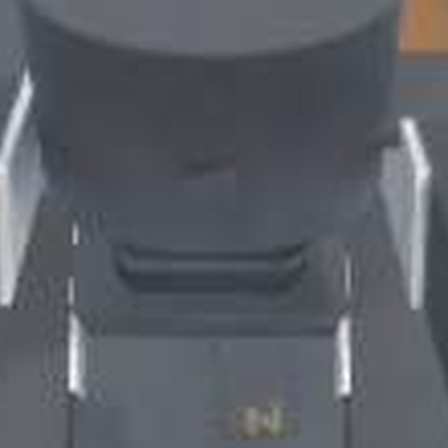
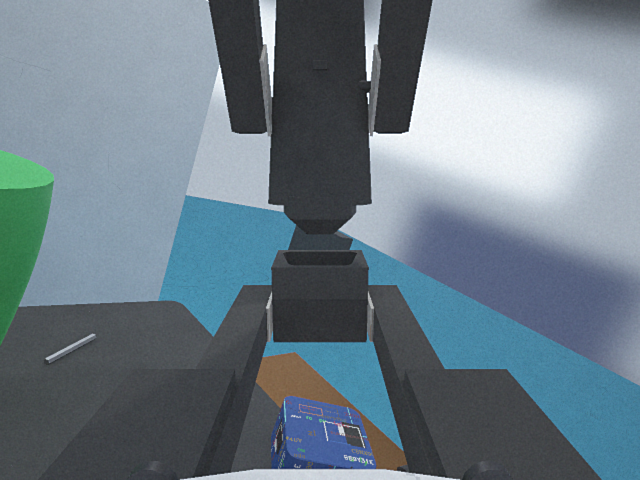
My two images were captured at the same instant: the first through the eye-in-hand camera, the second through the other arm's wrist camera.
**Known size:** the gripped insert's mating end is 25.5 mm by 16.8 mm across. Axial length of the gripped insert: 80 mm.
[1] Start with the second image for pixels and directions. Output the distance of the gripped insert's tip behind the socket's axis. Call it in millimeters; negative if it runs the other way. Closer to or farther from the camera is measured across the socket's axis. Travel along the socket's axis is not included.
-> 0.0

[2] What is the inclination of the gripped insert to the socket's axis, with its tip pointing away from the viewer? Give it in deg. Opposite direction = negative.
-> 0
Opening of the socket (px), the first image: [210, 215]
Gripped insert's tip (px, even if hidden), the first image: [210, 200]
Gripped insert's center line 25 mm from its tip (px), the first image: [210, 152]
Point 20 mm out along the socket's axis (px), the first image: [210, 181]
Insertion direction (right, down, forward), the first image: [0.00, 0.34, 0.94]
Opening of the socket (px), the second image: [320, 258]
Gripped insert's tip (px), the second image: [320, 232]
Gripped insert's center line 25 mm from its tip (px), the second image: [320, 156]
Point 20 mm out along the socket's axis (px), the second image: [320, 199]
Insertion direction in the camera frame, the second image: [0.00, 0.97, 0.22]
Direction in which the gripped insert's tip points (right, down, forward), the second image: [0.00, 0.97, 0.22]
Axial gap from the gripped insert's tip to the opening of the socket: 9.0 mm
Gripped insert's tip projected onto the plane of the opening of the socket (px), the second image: [320, 258]
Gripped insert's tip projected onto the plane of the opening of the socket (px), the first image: [210, 215]
